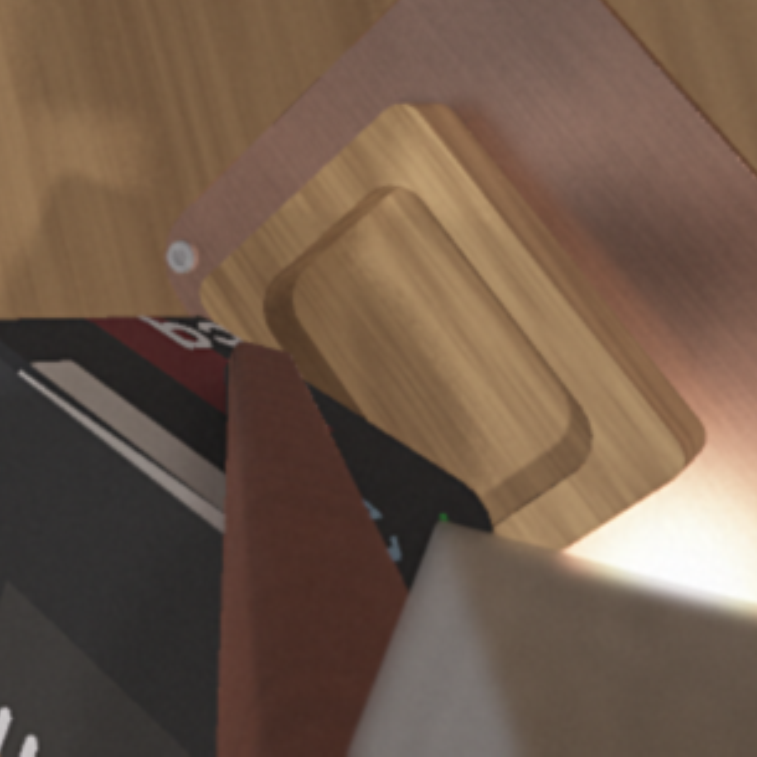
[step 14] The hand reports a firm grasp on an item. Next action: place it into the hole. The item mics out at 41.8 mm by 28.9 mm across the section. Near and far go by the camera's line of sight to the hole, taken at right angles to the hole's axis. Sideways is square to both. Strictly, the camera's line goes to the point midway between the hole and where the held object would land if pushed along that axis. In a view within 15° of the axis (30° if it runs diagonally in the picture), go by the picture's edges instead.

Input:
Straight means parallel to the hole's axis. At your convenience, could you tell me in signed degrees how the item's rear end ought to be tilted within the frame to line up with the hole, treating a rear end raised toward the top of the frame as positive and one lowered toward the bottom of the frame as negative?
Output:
-10°
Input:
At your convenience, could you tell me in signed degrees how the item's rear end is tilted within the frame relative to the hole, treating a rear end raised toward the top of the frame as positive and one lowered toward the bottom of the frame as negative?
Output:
+10°
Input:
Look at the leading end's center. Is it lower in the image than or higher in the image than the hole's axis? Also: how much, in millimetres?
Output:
lower, 8.4 mm
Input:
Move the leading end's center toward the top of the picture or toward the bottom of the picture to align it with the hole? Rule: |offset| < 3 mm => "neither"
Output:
up
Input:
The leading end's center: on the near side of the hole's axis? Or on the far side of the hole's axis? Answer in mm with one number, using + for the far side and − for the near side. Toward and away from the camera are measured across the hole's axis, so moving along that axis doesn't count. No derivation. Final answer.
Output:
-1.5
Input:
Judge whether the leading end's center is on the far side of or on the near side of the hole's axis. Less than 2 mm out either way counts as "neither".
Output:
neither
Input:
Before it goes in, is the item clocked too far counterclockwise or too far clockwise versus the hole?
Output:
counterclockwise
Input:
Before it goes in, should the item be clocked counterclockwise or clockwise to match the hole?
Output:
clockwise
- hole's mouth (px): (415, 367)
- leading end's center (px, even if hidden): (279, 525)
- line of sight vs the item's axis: 37°
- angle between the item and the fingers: 44°
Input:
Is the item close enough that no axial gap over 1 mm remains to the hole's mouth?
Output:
no
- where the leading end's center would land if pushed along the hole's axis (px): (456, 422)
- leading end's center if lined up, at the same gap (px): (229, 452)
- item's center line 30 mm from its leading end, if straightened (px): (85, 638)
